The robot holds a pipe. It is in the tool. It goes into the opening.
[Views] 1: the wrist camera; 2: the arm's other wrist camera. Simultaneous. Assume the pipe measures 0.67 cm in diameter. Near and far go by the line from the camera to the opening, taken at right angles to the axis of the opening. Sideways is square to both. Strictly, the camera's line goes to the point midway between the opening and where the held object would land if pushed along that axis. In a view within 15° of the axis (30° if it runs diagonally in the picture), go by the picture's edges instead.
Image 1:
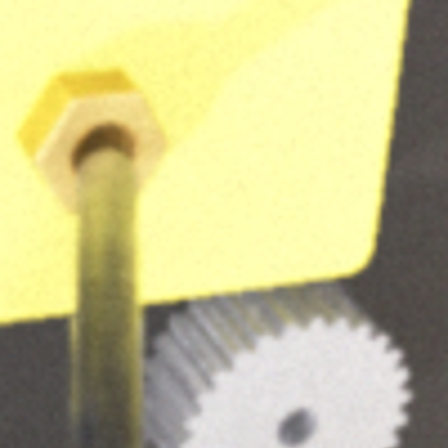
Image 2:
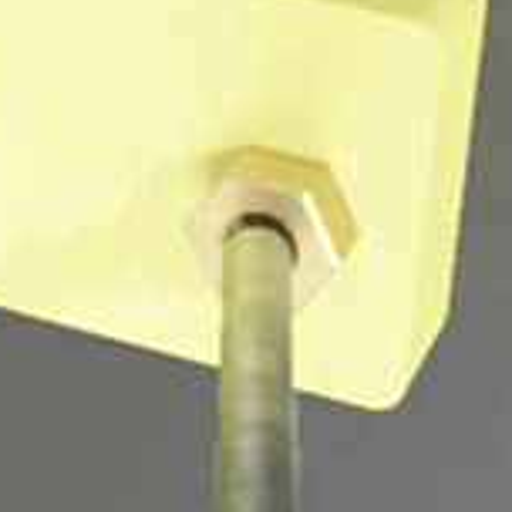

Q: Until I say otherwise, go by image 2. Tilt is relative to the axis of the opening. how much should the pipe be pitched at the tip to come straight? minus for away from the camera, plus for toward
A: +12°
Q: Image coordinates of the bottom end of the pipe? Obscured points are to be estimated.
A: (256, 259)
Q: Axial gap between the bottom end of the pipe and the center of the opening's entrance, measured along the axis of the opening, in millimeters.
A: 3 mm
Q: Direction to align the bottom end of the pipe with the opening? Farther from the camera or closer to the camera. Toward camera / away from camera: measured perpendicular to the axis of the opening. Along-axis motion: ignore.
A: farther
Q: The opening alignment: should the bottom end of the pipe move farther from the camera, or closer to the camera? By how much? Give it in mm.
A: farther, 1 mm
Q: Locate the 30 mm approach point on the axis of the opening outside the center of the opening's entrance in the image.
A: (135, 410)
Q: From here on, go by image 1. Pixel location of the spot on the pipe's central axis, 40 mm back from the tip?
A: (107, 392)
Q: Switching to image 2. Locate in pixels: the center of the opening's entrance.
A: (259, 247)
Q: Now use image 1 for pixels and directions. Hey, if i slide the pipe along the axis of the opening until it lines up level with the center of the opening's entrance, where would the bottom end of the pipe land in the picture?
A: (96, 163)
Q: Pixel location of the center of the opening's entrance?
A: (105, 155)
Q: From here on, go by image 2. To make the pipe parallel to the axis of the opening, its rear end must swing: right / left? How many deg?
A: left, 17 deg
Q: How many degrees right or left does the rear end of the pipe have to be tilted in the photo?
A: 17° left.
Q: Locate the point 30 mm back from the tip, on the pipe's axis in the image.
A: (256, 434)
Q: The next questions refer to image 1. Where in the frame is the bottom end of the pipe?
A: (107, 177)
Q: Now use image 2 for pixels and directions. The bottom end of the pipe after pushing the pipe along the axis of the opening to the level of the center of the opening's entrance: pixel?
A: (269, 242)
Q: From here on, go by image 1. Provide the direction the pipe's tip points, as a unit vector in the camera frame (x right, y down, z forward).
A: [0.00, -0.41, 0.91]
